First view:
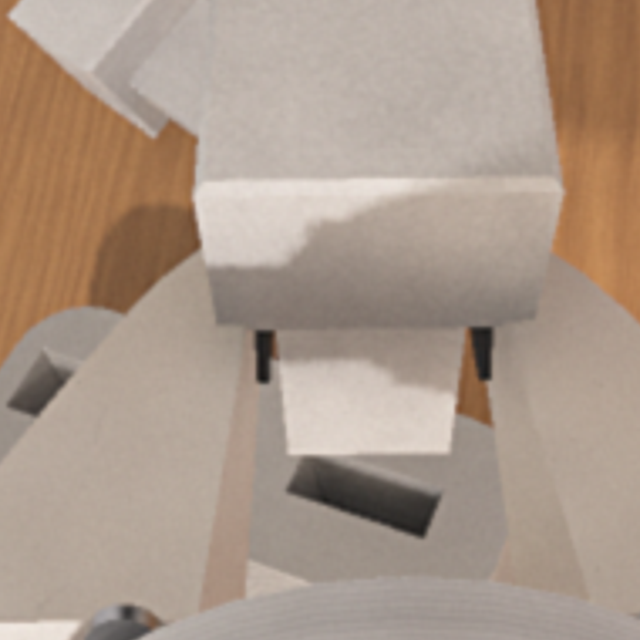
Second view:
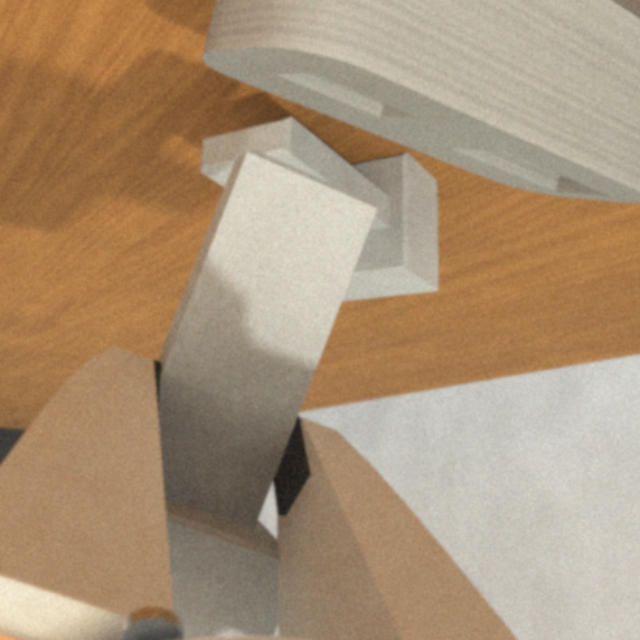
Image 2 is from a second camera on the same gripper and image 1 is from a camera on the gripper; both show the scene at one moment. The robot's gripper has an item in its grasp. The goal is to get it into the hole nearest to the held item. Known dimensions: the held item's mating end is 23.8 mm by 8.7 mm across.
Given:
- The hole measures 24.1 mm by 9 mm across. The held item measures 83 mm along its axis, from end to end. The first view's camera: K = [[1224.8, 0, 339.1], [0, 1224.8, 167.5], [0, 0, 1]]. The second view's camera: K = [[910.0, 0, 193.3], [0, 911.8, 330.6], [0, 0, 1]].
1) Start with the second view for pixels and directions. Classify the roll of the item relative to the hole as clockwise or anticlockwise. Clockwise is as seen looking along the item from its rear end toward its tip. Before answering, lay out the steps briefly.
Across its tip, its midline runs from (248, 152) to (364, 202)
Matched to the hole, that would run from (260, 150) to (350, 203)
So it's rolled about 24° anticlockwise
Final answer: anticlockwise
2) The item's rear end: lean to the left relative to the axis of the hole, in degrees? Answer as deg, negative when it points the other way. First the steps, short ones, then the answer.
Tip at (307, 177)
50 mm back along its center line: (200, 456)
If it were straight, that would be at (235, 463)
The difference has a component of 34.9 px to the left
At about 5.91 px/mm, that's 34.9 / 5.91 = 5.9 mm
Its rear end leans asin(5.9 / 50) = 7° that way, so its tip points to the right
Final answer: 7
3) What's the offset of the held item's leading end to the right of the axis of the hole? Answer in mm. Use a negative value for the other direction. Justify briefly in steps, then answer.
Tip at (307, 177), hole at (348, 96)
Gap along the axis ≈ 14.2 mm
Pushed straight in, it lands at (328, 94)
Its miss has a component of 19.8 px to the left
Scale that way ≈ 6.06 px/mm
Offset = 19.8 / 6.06 = 3.3 mm
Final answer: -3.3
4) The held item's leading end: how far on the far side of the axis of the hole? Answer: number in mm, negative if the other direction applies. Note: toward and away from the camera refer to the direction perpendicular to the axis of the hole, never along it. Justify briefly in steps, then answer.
The second view: tip at (307, 177), hole at (348, 96)
The first view: tip at (368, 429), hole at (363, 490)
Let g be the gap along the axis, d the offset away from the second view's camera, and s the offset to the right in the second view
s ≈ -3.3 mm
In the second view it looks 14.2 mm out along the axis: 0.98 g + 0.2 d = 14.2
In the first view it looks 8.3 mm out along the axis: 0.47 g + 0.88 d - 0.02 s = 8.3
Solving: g = 14.1 mm, d = 1.8 mm
Final answer: 1.8
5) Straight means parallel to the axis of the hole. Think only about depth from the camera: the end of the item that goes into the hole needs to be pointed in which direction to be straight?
Toward the camera
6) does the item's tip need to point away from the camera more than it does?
no
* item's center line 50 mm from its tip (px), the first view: (371, 243)
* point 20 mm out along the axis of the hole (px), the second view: (318, 215)
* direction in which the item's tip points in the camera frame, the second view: [0.36, -0.93, 0.02]
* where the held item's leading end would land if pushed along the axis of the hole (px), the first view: (380, 474)
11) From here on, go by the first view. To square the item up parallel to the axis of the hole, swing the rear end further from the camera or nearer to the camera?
further
